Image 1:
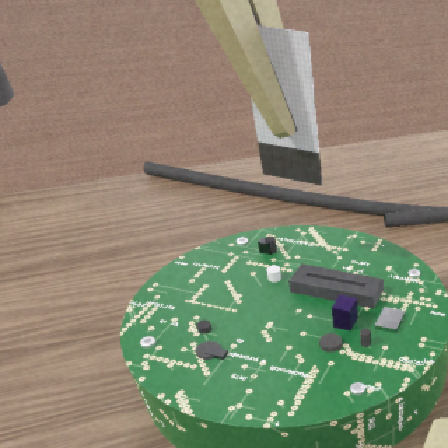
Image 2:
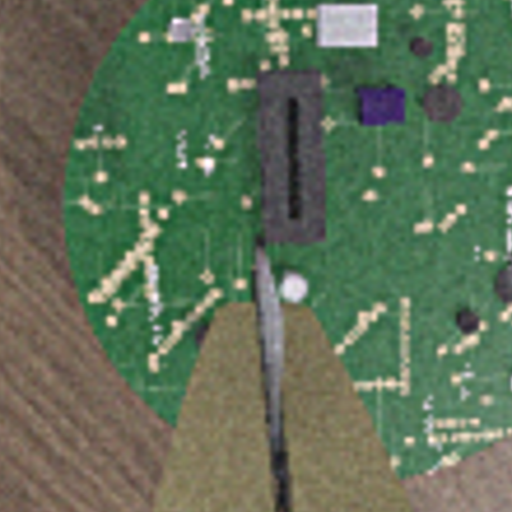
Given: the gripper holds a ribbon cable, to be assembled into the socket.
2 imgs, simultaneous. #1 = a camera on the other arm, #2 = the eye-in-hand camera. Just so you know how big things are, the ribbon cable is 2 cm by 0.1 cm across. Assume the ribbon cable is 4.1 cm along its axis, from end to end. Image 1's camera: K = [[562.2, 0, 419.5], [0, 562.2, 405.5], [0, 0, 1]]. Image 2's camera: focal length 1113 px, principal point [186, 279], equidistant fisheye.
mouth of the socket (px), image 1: [336, 279]
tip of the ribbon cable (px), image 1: [292, 179]
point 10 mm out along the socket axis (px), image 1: [334, 252]
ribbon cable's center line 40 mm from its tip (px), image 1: [273, 30]
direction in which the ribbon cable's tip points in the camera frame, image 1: [-0.04, 0.68, 0.73]
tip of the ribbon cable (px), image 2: [255, 297]
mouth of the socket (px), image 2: [293, 159]
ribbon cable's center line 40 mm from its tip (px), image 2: [276, 396]
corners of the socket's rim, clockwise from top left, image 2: [285, 98], [297, 97], [300, 219], [289, 219]
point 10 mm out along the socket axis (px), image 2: [299, 169]
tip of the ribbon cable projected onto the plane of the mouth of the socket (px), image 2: [245, 252]
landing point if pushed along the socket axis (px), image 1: [302, 257]
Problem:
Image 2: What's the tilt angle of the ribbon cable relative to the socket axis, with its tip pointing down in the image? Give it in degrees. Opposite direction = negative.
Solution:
0
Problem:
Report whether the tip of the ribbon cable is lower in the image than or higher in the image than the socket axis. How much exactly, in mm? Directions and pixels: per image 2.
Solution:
lower, 16.2 mm
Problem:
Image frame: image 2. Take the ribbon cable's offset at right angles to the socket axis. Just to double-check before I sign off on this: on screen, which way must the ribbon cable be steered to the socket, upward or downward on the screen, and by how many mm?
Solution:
Upward, 16.2 mm
